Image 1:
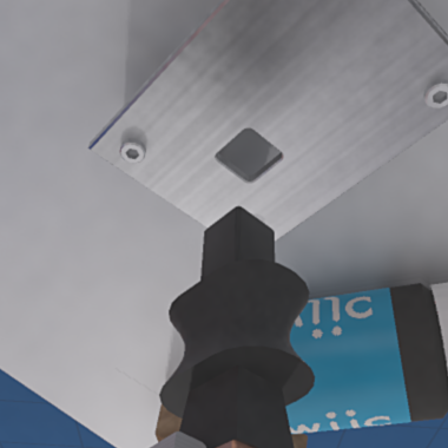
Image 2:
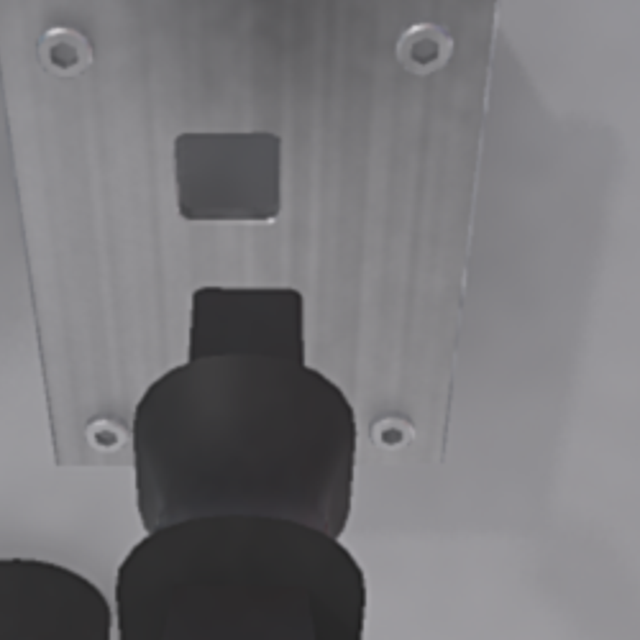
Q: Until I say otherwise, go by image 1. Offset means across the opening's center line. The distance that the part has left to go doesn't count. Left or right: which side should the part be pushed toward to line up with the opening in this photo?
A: right

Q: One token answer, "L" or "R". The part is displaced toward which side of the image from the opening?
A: L

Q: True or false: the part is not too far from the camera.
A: True

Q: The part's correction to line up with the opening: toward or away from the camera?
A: Away
